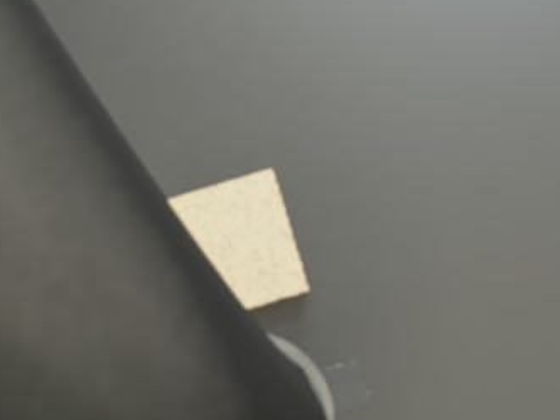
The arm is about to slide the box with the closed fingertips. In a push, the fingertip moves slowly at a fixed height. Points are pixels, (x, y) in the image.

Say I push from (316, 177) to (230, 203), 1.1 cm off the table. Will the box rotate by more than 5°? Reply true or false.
true
